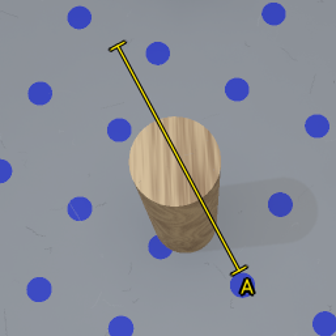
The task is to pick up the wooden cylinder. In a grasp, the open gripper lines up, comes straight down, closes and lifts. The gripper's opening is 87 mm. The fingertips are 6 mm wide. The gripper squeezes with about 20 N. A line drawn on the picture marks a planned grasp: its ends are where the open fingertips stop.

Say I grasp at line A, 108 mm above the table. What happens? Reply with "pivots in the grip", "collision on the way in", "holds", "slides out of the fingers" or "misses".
misses
